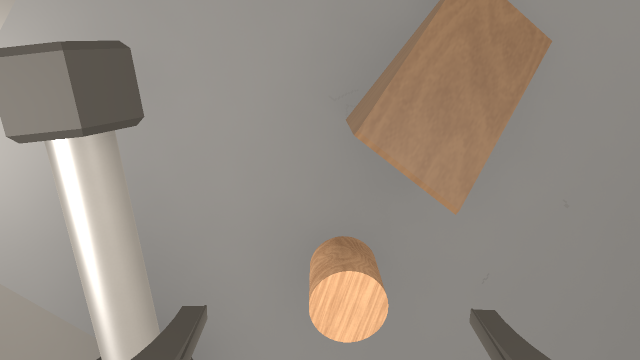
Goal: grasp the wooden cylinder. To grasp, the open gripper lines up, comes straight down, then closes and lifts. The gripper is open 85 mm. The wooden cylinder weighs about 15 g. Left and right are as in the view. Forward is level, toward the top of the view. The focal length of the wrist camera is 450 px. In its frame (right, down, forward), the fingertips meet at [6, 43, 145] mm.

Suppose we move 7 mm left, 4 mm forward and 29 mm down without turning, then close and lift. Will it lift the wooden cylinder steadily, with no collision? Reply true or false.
false

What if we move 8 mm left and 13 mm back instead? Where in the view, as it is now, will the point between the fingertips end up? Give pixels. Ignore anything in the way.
[314, 348]

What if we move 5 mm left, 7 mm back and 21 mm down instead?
[323, 299]
